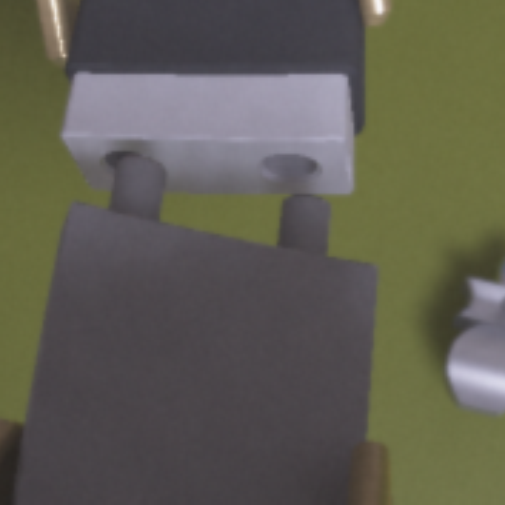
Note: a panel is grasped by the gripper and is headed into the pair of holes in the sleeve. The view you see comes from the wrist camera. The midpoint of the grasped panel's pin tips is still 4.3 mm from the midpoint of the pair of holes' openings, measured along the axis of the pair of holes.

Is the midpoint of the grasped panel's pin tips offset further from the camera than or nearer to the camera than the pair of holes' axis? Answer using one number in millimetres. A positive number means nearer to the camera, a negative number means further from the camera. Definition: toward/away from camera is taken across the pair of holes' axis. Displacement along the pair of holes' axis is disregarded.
4
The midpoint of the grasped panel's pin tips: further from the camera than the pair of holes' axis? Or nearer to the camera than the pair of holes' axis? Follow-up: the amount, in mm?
nearer, 4 mm
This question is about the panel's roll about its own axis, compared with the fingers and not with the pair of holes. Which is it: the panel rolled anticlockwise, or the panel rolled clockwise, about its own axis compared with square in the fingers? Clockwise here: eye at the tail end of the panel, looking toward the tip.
clockwise
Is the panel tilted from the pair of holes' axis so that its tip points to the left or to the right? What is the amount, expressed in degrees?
right, 2.5°
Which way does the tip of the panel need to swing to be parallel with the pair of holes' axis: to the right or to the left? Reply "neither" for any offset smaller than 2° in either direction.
left
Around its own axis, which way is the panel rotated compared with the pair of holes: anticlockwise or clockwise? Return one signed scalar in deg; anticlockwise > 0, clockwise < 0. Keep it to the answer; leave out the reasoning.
-24.3
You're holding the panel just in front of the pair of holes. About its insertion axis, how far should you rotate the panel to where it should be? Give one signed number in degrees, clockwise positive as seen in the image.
-24.3°
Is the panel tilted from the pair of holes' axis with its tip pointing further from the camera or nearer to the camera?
nearer
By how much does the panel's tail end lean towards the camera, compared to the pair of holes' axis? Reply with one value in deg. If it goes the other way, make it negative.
-7.5
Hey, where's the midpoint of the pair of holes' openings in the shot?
(208, 168)
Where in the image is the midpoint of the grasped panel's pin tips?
(226, 183)
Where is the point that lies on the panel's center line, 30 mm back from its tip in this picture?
(195, 409)
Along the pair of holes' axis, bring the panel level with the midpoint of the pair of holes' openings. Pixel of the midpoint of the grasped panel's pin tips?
(228, 154)
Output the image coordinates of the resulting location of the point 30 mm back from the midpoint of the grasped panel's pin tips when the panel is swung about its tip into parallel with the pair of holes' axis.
(207, 405)
